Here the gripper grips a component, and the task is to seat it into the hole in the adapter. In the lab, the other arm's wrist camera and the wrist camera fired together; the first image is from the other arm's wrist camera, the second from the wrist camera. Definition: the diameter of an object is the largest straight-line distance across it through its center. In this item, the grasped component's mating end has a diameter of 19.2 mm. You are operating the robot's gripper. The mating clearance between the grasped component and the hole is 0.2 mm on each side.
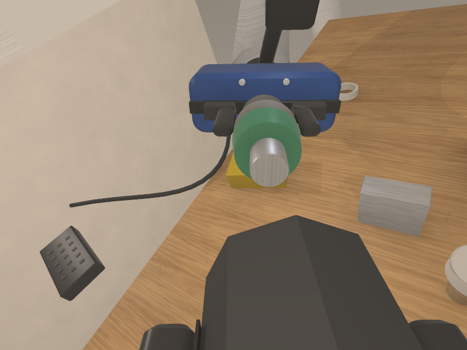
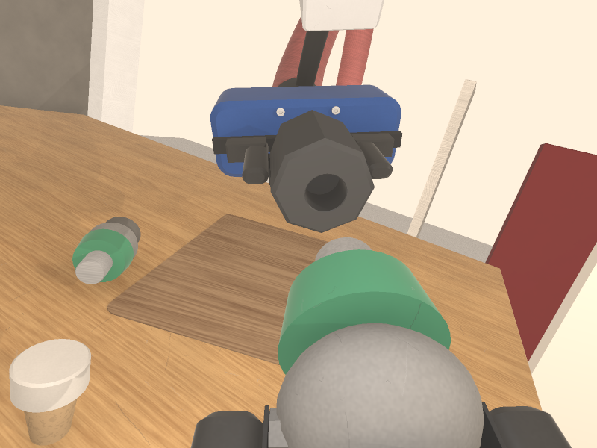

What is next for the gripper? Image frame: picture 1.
Swing the component's back end 4 degrees left, pivoting on its tip. Shift the component 3.2 mm left and 3.3 mm away from the camera. Then push it straight in.
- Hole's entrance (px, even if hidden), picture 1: (282, 273)
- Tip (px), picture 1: (269, 171)
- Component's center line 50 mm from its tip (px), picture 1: (264, 131)
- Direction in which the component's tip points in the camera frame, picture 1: [-0.06, 0.53, -0.84]
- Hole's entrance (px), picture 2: (325, 193)
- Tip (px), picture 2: (344, 260)
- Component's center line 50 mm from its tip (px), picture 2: (376, 419)
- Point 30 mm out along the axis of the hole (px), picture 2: (337, 228)
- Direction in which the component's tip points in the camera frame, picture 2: [-0.02, -0.55, 0.84]
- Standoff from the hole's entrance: 54.2 mm
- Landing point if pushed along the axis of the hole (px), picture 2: (321, 186)
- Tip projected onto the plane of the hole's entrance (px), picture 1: (291, 264)
